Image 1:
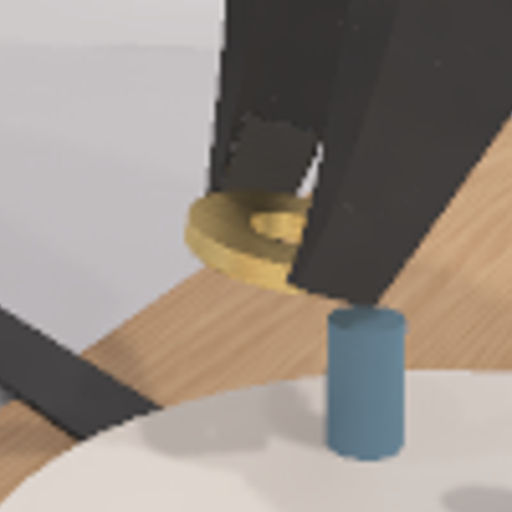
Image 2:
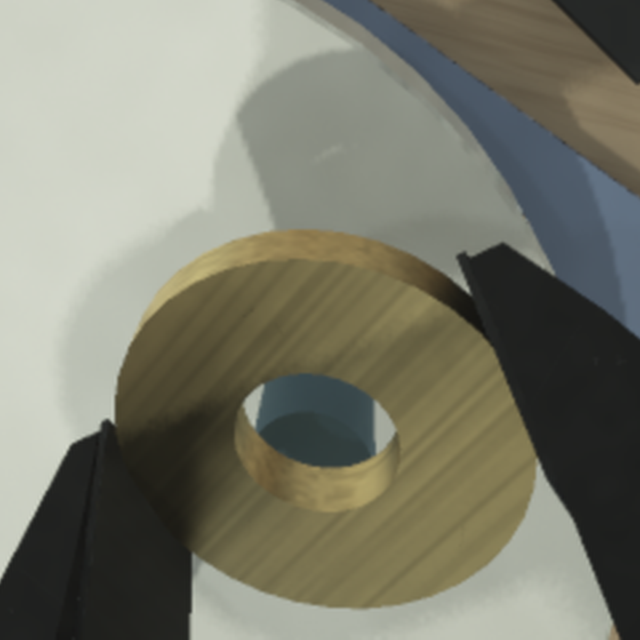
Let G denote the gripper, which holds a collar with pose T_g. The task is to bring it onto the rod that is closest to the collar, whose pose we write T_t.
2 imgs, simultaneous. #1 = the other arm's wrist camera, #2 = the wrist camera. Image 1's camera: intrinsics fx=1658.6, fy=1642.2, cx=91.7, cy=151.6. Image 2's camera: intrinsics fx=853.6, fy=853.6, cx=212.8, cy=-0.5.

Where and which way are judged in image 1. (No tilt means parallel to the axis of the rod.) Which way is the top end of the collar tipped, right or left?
It's tipped right.

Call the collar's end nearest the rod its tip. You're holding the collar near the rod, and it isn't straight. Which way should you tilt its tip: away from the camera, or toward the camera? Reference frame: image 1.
toward

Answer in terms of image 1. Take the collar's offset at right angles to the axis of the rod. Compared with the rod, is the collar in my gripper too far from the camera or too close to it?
It's too far from the camera.

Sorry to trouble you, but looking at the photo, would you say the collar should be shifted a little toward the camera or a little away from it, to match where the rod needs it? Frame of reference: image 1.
toward

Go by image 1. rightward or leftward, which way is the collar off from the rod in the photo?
leftward

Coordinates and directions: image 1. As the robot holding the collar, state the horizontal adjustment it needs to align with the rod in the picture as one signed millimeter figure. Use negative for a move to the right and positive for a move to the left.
-15.3 mm

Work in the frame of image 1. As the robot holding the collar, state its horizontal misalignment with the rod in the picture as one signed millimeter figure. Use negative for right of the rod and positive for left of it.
+15.3 mm
